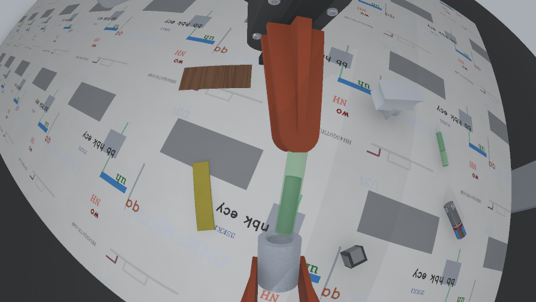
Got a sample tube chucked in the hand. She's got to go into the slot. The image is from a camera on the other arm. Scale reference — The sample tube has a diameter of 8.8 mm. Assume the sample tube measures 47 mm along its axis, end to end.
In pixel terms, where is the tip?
(283, 232)
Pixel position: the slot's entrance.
(279, 237)
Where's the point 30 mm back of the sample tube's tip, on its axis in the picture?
(295, 169)
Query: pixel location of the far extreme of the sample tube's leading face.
(283, 229)
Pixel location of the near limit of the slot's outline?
(279, 243)
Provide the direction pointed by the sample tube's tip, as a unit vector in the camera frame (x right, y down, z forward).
[-0.15, 0.99, 0.03]
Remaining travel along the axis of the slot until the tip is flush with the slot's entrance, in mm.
1.2 mm
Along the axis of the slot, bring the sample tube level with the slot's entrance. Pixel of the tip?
(283, 235)
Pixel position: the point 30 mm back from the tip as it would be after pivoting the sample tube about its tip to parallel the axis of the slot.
(286, 168)
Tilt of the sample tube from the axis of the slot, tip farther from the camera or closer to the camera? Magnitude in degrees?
Closer, 1 degree
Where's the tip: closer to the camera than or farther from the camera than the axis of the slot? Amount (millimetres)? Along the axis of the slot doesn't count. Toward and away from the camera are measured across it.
Farther, 3.4 mm
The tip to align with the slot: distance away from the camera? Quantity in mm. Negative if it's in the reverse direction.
-3.4
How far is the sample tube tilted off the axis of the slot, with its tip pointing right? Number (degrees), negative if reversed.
-7
